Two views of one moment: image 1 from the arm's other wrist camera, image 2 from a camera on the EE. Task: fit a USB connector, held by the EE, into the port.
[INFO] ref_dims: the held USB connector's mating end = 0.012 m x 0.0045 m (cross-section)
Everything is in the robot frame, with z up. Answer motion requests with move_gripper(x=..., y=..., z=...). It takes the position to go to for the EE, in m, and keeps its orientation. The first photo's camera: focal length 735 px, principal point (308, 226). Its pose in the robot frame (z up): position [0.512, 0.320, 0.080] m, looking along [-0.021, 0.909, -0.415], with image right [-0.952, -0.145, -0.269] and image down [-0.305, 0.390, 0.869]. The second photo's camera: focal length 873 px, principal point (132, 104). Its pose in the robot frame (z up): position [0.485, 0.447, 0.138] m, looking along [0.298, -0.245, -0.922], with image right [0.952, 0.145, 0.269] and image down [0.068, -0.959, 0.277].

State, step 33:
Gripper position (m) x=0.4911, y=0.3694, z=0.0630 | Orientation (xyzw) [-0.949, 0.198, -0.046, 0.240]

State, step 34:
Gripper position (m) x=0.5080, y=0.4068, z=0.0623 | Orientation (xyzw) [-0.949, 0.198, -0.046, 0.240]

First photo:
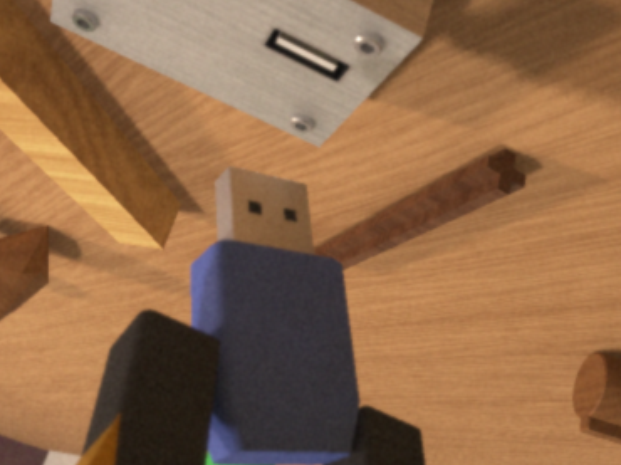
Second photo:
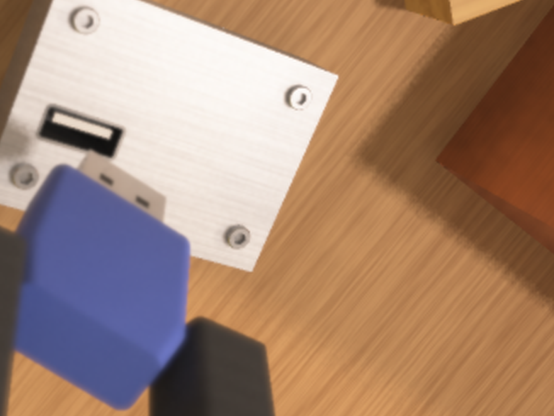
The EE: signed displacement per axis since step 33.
x=0.0169, y=0.0374, z=-0.0007
